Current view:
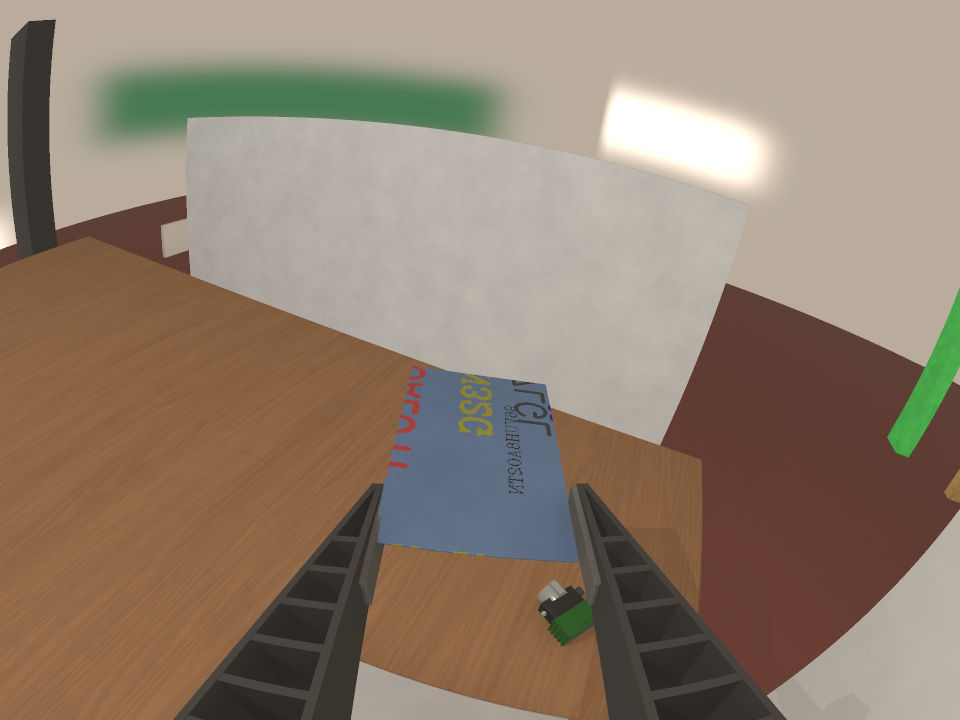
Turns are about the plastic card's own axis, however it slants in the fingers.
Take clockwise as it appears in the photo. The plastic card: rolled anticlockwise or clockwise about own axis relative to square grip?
clockwise

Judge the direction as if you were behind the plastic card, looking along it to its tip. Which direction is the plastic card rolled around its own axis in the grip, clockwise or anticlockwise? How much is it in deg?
clockwise, 9°
